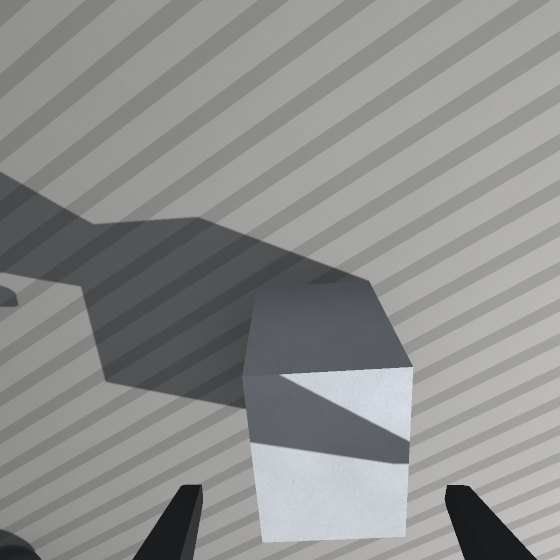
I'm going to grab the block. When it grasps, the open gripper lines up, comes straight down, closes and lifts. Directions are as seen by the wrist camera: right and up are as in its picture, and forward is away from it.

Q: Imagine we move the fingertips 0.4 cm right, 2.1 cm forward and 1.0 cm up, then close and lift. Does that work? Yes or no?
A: Yes

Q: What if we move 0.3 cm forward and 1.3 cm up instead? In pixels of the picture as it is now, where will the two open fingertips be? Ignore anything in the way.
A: (204, 439) and (441, 439)

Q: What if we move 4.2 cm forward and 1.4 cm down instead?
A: (223, 473) and (401, 473)

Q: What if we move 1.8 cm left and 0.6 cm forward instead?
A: (143, 481) and (374, 482)

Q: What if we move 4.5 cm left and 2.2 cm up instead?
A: (38, 410) and (280, 409)

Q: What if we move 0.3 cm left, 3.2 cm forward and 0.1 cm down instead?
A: (211, 449) and (401, 449)

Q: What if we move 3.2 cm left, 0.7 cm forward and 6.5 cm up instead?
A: (95, 253) and (324, 251)
